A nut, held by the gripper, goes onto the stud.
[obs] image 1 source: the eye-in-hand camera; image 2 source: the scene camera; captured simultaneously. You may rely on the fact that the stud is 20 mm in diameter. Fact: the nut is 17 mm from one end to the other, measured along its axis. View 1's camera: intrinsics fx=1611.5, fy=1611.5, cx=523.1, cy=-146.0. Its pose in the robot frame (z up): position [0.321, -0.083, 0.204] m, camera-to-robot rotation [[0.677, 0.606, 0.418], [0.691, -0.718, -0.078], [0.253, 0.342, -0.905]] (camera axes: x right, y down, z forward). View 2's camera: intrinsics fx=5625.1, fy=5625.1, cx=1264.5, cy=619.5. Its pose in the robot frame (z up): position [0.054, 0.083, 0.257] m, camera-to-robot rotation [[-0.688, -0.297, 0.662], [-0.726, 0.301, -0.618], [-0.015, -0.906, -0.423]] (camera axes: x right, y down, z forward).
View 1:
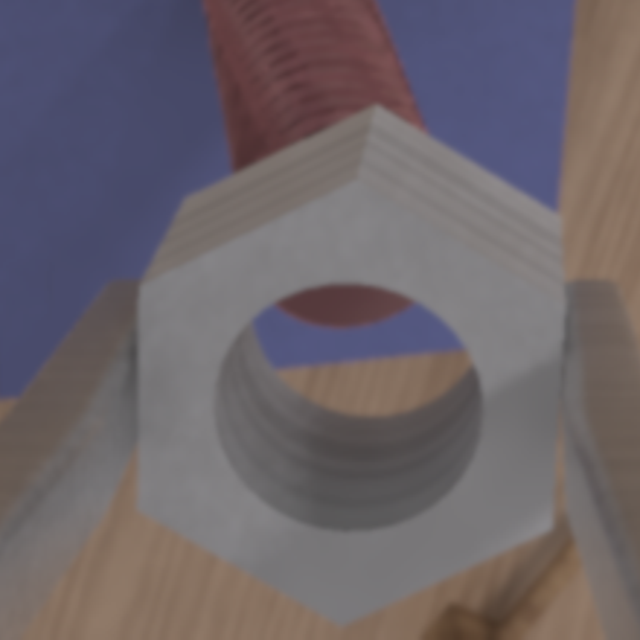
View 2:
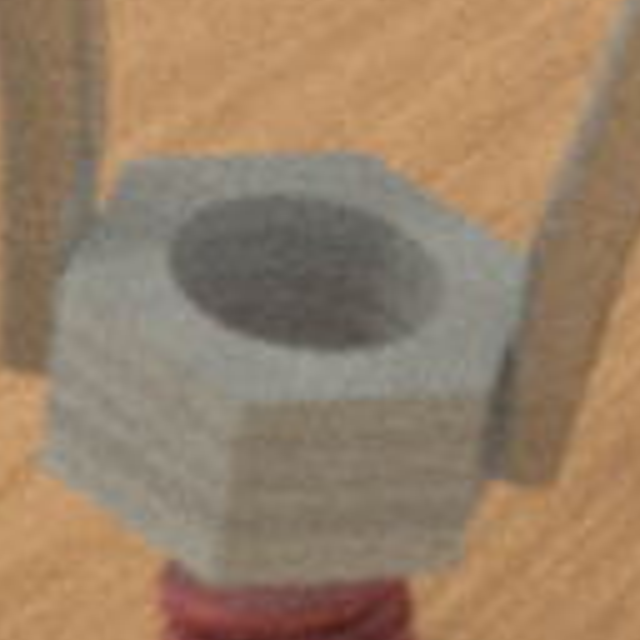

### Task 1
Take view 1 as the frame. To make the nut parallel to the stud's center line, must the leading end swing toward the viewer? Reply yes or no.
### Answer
Yes
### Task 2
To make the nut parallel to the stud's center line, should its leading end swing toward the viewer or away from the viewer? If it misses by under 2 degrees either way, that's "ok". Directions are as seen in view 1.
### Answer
Toward
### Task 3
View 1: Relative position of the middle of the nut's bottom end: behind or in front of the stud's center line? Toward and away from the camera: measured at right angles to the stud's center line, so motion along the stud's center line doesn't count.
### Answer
Behind
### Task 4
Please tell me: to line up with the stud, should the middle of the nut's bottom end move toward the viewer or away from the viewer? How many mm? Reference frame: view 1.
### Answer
Toward, 0.7 mm
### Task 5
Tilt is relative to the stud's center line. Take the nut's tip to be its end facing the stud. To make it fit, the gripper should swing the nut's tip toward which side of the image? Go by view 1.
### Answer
Left
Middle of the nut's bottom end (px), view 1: (369, 306)
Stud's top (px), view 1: (356, 242)
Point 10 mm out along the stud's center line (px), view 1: (375, 308)
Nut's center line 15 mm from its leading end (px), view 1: (351, 395)
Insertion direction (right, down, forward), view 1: [-0.25, -0.34, 0.90]
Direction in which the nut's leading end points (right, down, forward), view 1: [0.00, -0.18, 0.98]
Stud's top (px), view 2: (281, 563)
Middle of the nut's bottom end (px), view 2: (276, 456)
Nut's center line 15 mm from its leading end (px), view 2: (302, 294)
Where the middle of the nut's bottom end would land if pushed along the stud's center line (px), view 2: (286, 558)
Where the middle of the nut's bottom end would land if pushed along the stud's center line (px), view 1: (354, 250)
